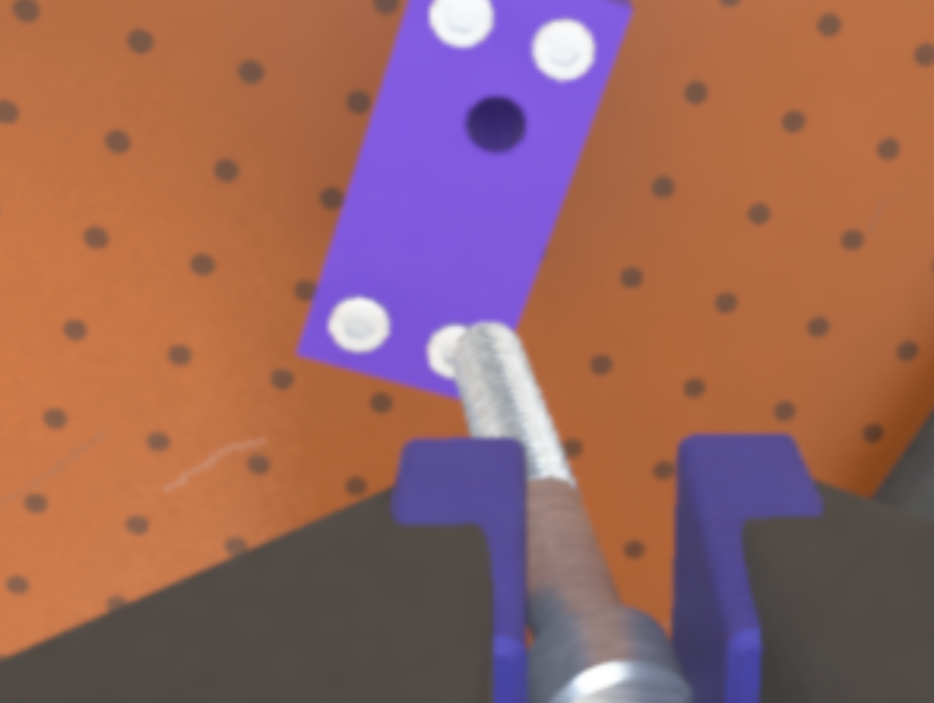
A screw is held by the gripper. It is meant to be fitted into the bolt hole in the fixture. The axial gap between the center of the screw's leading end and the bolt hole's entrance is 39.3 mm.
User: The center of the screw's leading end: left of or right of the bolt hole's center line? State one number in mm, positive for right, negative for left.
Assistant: 0.3

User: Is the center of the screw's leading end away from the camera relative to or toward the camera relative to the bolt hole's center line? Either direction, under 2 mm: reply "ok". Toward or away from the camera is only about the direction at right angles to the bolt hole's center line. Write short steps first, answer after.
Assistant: Tip at [485, 352], bolt hole at [496, 126]
Gap along the axis ≈ 39.3 mm
Pushed straight in, it lands at [496, 161]
Its miss has a component of 35.6 px away from the camera
Scale that way ≈ 9.97 px/mm
Offset = 35.6 / 9.97 = 3.6 mm
So: Away

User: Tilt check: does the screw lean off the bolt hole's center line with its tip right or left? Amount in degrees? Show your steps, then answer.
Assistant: Tip at [485, 352]
30 mm back along its center line: [579, 626]
If it were straight, that would be at [469, 633]
The difference has a component of 110.3 px right
At about 20.13 px/mm, that's 110.3 / 20.13 = 5.5 mm
Its tail end leans asin(5.5 / 30) = 11° that way, so its tip points left
So: Left, 11 degrees
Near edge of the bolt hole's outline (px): [497, 97]
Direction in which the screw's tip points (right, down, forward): [-0.28, -0.33, 0.90]
